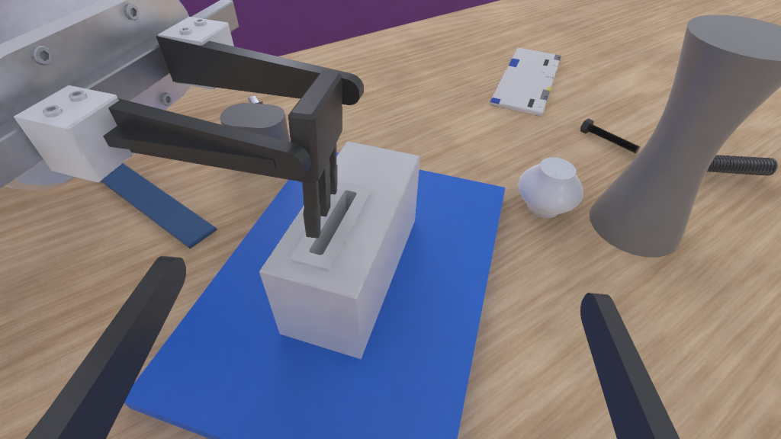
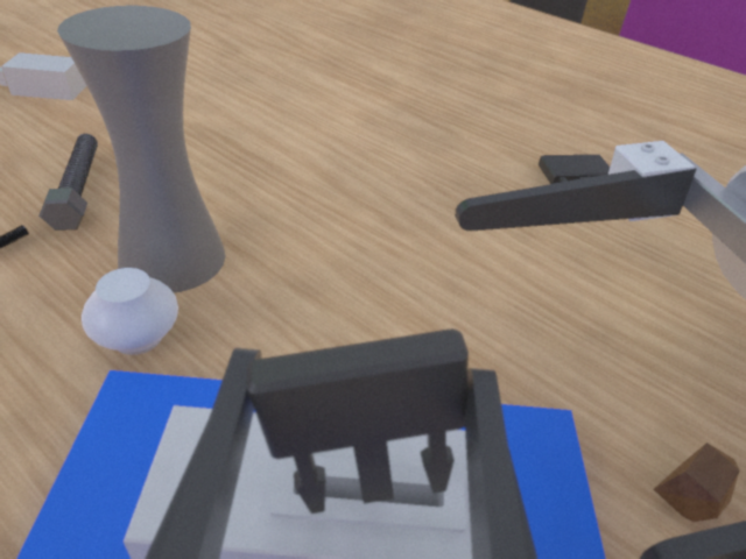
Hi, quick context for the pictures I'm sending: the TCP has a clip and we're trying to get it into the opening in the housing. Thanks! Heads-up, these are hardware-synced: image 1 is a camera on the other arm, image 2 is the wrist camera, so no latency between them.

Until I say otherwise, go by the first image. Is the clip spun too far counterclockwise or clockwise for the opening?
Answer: Counterclockwise

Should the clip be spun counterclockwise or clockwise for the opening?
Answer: Clockwise

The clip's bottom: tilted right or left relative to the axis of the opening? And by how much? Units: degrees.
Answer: Left, 4°

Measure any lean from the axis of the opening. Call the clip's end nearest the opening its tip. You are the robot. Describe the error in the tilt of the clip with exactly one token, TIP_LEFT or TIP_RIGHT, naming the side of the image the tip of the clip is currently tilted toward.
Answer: TIP_LEFT

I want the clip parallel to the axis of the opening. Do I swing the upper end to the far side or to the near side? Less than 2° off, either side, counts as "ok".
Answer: Near side

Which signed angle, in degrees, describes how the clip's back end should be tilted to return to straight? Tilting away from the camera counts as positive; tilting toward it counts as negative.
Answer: -8°

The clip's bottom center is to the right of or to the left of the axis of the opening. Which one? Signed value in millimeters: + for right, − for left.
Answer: -3.6

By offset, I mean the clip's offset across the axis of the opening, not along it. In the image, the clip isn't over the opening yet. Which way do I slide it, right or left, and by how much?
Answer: Right, 3.6 mm

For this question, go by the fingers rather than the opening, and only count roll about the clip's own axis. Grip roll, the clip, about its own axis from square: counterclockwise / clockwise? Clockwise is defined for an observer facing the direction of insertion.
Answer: Counterclockwise
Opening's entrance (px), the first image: (334, 220)
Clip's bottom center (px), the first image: (322, 211)
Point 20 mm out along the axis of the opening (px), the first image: (329, 175)
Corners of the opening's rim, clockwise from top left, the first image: (345, 189), (357, 192), (322, 255), (308, 252)
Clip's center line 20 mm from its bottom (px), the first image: (320, 159)
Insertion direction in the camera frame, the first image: [-0.02, 0.70, 0.71]
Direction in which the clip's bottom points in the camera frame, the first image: [-0.06, 0.80, 0.60]
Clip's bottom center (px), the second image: (377, 493)
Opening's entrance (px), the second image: (369, 490)
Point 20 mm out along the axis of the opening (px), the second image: (375, 435)
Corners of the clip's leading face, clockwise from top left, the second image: (308, 495), (443, 473), (447, 491), (310, 514)
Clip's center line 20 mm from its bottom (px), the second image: (368, 436)
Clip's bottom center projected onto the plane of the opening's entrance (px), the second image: (376, 505)
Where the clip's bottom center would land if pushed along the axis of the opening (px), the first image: (324, 221)

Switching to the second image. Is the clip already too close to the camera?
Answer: Yes

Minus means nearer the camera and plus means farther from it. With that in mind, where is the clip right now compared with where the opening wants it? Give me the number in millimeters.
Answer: -3.1 mm
